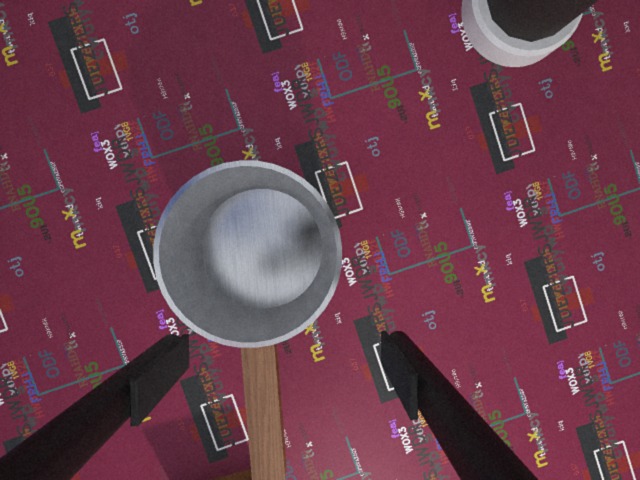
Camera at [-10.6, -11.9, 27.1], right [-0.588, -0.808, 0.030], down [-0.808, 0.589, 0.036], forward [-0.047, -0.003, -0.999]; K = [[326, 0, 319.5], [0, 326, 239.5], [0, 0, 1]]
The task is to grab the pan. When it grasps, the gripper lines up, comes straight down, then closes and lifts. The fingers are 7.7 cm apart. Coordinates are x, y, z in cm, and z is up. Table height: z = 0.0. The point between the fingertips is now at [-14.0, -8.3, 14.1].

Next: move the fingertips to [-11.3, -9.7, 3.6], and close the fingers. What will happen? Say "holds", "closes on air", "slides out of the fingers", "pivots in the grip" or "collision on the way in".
holds
